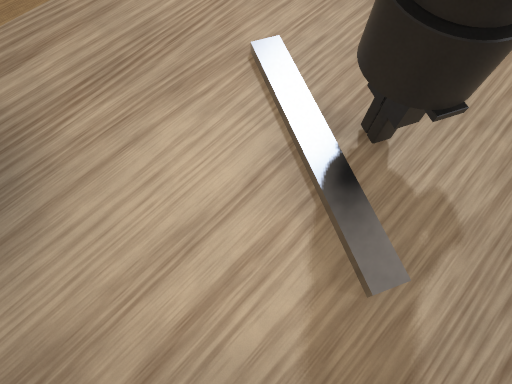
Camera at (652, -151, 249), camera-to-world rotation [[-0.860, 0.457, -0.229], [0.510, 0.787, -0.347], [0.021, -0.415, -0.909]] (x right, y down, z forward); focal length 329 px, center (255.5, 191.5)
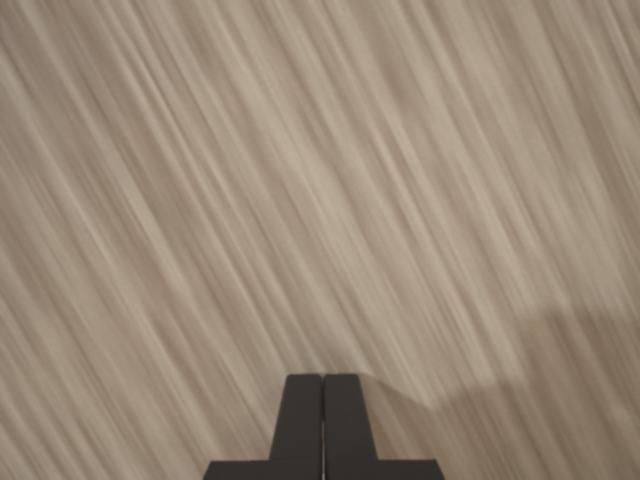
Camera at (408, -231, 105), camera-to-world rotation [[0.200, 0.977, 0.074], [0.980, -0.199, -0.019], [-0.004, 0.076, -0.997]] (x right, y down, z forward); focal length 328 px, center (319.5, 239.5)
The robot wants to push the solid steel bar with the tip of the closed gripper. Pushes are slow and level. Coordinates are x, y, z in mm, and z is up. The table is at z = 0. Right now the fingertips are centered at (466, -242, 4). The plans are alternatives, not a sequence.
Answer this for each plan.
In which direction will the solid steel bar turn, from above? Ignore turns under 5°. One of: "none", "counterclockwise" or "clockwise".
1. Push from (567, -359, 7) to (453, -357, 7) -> clockwise
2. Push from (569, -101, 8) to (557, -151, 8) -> none
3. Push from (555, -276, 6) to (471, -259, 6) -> clockwise
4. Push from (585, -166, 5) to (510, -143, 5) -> counterclockwise
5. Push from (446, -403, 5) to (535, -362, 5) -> counterclockwise
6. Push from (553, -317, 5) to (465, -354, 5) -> clockwise
